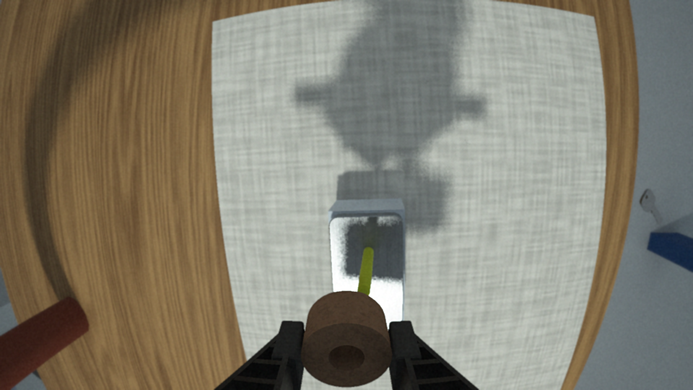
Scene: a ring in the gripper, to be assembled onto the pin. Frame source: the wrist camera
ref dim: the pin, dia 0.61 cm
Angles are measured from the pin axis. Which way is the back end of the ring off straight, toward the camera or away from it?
Away from the camera, by 4°.
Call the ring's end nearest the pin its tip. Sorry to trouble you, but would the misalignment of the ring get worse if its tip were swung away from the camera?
No
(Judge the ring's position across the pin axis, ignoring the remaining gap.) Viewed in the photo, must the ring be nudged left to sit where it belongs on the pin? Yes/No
No
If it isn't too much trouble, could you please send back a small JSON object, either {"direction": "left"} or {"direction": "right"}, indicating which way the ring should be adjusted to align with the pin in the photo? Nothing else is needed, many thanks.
{"direction": "right"}
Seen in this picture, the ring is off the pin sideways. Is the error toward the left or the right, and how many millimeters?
Toward the left, 4.7 mm
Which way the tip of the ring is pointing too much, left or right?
It points too much to the left.
